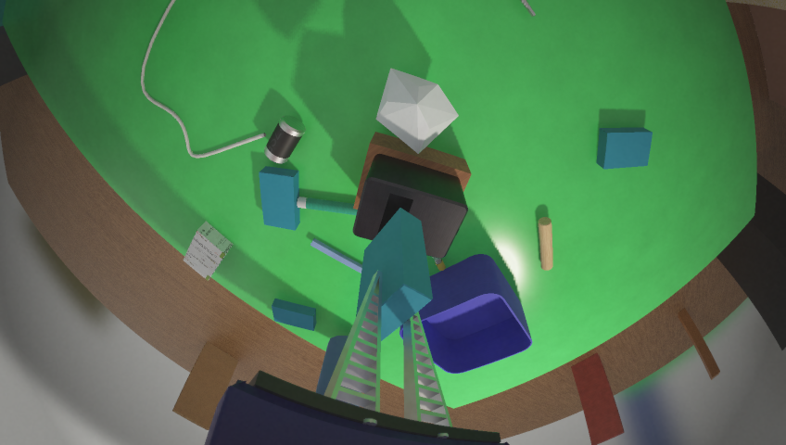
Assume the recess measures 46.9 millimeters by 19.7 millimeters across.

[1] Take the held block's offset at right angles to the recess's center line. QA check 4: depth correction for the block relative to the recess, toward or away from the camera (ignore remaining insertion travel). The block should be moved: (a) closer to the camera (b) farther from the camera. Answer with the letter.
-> b
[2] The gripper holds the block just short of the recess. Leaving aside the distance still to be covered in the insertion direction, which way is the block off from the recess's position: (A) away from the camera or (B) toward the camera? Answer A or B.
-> B
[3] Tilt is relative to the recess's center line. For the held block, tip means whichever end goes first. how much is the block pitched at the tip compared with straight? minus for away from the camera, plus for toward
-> -3°
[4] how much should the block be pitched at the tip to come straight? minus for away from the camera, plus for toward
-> +3°
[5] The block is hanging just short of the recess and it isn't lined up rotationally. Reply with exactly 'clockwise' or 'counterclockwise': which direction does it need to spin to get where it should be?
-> counterclockwise
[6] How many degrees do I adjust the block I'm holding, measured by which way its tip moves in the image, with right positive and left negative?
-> 4°
